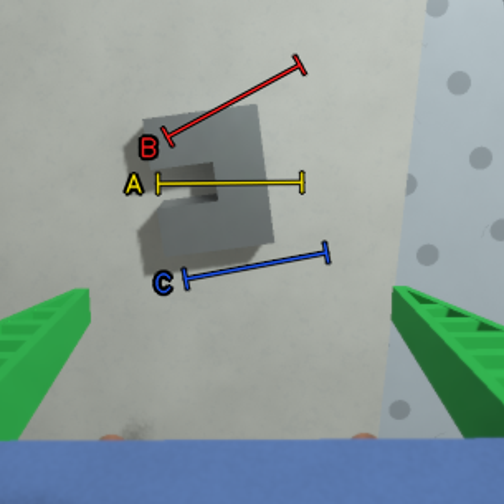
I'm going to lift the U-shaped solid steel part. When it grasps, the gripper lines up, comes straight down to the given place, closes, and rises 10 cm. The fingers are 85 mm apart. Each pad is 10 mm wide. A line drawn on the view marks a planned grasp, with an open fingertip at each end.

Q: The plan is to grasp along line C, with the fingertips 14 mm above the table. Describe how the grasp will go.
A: The fingers miss it, and close on air.
